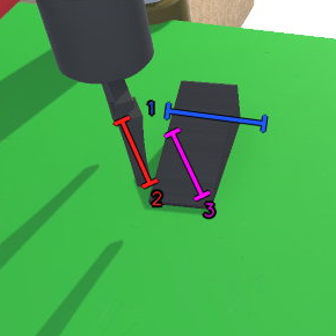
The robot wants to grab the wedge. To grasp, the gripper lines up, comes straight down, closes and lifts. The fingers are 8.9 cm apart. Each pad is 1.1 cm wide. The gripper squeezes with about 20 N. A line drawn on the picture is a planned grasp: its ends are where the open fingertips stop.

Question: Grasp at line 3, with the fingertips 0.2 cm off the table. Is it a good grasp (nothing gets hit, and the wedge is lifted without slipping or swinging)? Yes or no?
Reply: No
